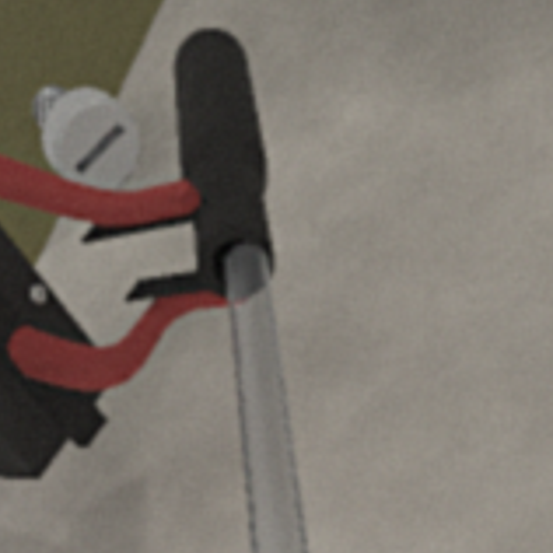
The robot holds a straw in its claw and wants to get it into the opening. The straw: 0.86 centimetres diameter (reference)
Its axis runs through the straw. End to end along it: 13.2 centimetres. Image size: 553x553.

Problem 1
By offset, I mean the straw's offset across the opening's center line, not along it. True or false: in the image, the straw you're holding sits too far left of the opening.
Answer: False
